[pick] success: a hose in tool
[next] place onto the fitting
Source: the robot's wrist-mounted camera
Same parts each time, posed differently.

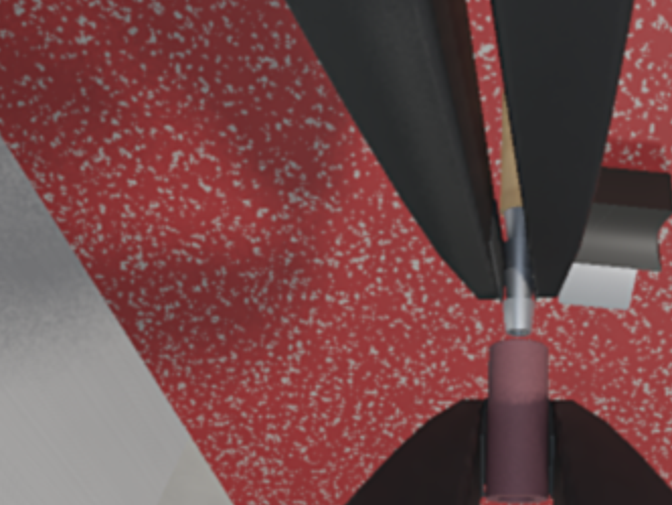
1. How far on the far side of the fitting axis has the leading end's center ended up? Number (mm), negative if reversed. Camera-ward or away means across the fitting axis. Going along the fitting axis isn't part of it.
0.0
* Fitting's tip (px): (518, 332)
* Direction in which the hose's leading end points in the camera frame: [0.02, -0.95, 0.32]
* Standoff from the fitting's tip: 3.3 mm

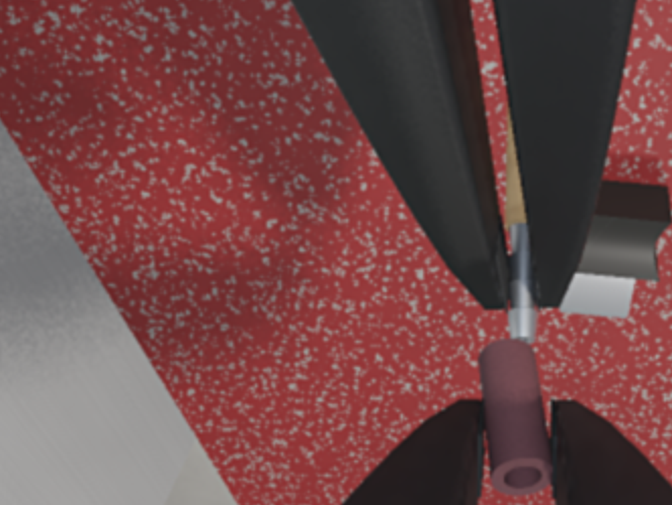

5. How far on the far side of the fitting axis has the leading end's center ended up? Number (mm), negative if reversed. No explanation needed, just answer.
-4.5
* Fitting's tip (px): (522, 340)
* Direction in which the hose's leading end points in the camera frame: [-0.10, -0.72, 0.68]
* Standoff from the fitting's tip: 5.3 mm

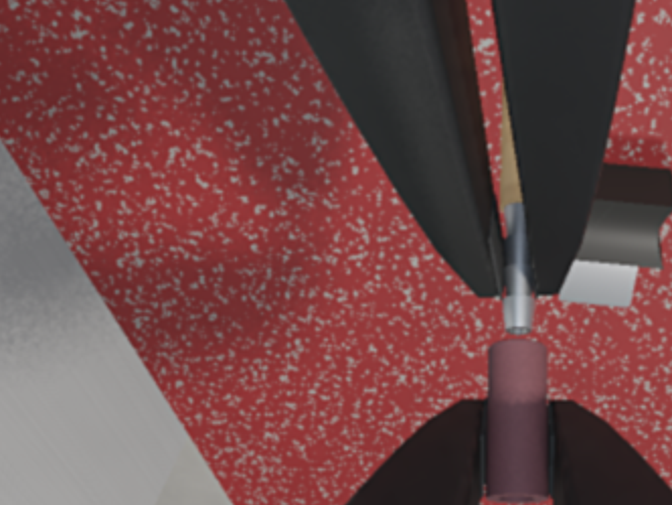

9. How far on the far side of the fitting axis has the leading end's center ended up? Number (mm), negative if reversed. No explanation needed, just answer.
3.4
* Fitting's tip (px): (518, 330)
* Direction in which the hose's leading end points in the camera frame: [0.01, -0.95, 0.32]
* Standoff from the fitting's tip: 2.5 mm

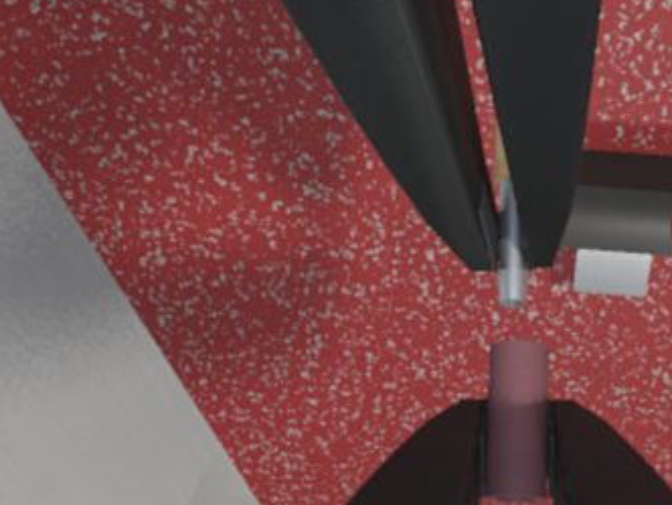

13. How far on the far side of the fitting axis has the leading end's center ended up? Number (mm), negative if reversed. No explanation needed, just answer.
4.3
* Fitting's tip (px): (512, 304)
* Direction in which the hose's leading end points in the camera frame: [0.03, -0.95, 0.30]
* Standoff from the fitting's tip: 7.9 mm

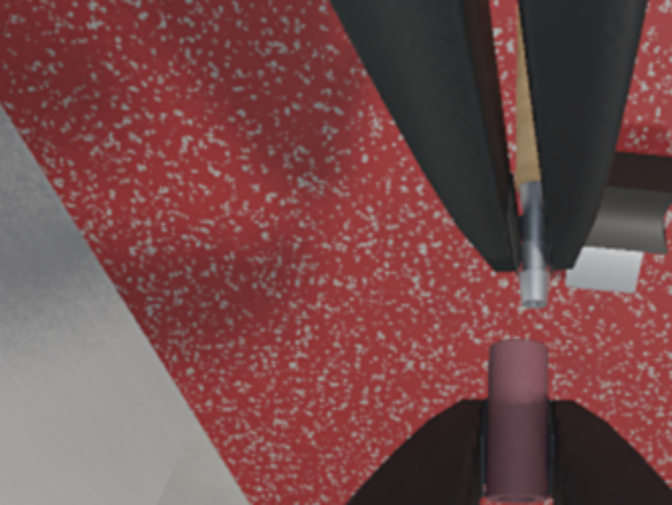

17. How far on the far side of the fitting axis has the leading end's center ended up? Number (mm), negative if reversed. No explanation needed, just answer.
-1.8
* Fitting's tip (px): (534, 304)
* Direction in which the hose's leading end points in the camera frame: [0.02, -0.95, 0.32]
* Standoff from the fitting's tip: 10.2 mm

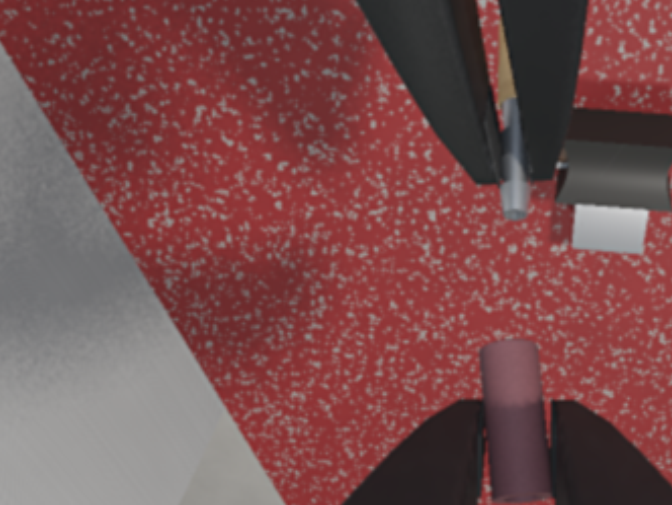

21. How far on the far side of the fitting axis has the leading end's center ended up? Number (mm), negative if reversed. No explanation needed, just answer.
1.0
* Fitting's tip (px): (515, 215)
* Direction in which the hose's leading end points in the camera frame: [-0.09, -0.94, 0.32]
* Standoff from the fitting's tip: 29.6 mm

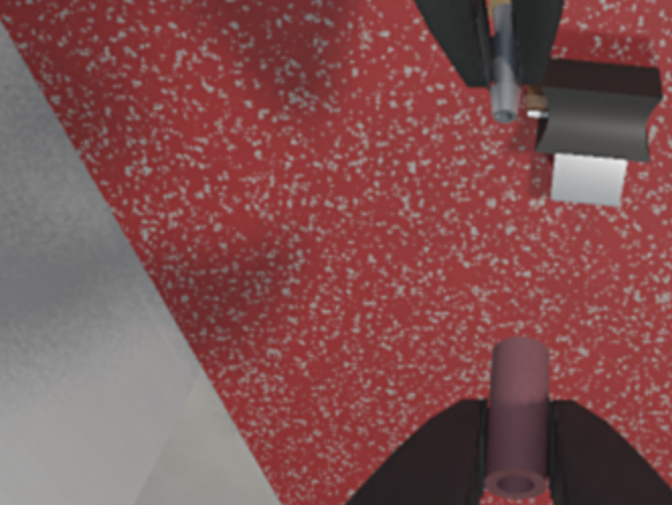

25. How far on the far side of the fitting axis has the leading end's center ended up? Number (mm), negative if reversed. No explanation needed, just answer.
8.3
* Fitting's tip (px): (504, 116)
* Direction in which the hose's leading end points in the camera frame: [0.04, -0.80, 0.59]
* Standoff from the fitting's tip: 51.5 mm

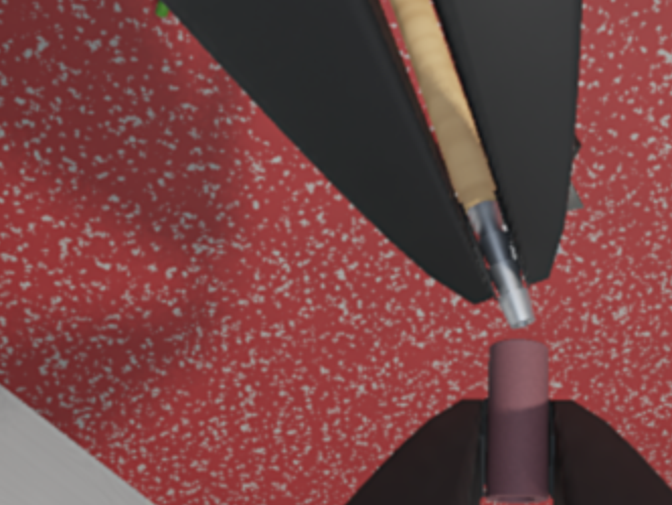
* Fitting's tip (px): (522, 323)
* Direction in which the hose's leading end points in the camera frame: [0.02, -0.95, 0.32]
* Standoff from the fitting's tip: 4.6 mm
